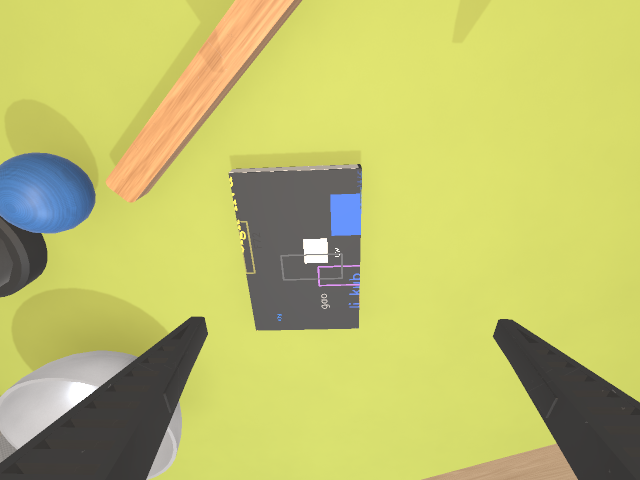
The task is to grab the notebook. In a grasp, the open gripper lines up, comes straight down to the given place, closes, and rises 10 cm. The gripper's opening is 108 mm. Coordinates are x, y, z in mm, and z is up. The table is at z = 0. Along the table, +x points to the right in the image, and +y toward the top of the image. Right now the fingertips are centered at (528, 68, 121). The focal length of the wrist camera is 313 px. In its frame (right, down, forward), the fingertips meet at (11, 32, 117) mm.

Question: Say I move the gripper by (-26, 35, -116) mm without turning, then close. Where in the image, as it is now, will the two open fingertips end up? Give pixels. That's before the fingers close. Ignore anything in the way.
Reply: (218, 160) and (383, 161)

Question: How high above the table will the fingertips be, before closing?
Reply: 5 mm

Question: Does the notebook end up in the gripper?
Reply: No

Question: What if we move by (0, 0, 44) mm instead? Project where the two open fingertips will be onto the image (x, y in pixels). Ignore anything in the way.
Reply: (148, 445) and (580, 451)

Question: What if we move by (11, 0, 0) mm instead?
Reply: (235, 325) and (524, 328)
